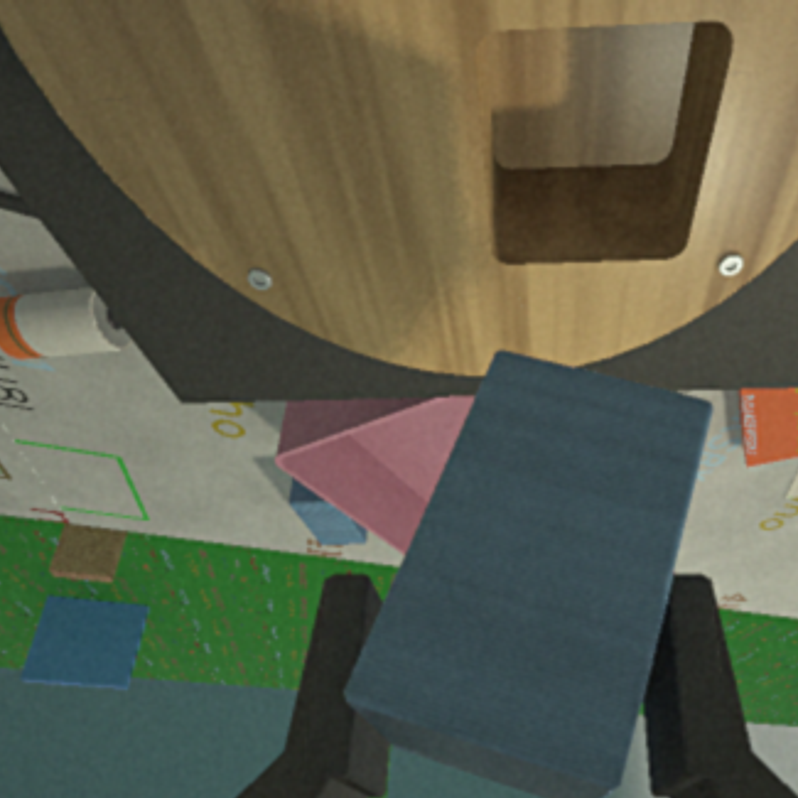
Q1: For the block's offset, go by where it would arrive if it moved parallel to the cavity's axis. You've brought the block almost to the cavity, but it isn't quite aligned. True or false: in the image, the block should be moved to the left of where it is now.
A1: False

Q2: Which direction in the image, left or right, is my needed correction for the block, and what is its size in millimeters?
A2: Right, 3.7 mm

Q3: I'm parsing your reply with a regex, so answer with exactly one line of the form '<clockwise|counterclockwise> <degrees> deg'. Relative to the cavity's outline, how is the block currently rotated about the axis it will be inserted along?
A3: clockwise 2 deg

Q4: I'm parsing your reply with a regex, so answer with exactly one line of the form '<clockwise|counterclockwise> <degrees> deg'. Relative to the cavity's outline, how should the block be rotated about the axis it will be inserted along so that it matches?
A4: counterclockwise 2 deg

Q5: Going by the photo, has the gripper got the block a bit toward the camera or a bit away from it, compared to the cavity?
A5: A bit away from the camera, 19.7 mm.

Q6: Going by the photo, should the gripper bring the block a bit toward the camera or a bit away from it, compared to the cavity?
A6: A bit toward the camera, 19.7 mm.

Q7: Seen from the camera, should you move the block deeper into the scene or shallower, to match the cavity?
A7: Shallower

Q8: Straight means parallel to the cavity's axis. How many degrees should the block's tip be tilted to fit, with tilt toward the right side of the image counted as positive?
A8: -18°
